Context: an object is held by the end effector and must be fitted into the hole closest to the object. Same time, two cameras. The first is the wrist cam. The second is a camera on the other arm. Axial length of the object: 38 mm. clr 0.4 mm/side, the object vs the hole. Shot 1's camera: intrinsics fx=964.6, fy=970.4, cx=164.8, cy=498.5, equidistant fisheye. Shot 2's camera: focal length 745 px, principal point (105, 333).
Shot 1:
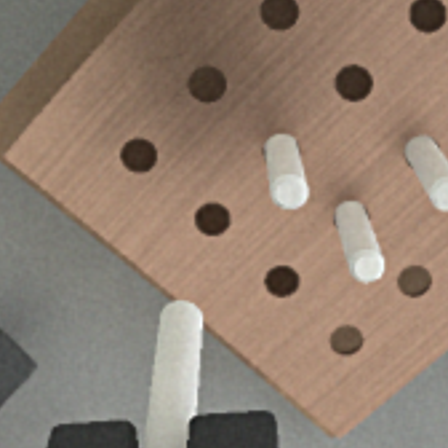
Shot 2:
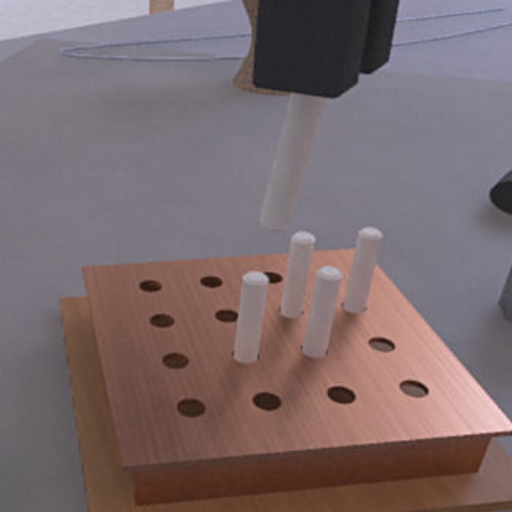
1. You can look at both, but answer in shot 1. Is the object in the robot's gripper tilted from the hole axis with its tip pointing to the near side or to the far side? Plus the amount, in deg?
7° to the near side
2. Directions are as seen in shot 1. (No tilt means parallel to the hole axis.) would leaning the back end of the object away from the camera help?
no
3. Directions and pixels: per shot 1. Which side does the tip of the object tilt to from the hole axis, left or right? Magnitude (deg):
0°
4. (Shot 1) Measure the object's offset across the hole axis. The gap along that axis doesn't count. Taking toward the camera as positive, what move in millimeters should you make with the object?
-2 mm
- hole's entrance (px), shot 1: (212, 219)
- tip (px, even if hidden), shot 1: (181, 315)
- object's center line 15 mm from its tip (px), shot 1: (175, 380)
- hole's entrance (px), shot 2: (267, 401)
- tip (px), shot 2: (273, 225)
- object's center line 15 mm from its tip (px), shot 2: (292, 154)
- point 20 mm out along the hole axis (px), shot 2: (278, 329)
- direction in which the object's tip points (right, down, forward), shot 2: [-0.08, 0.76, 0.65]
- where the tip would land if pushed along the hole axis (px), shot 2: (248, 404)
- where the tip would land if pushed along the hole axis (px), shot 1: (192, 205)
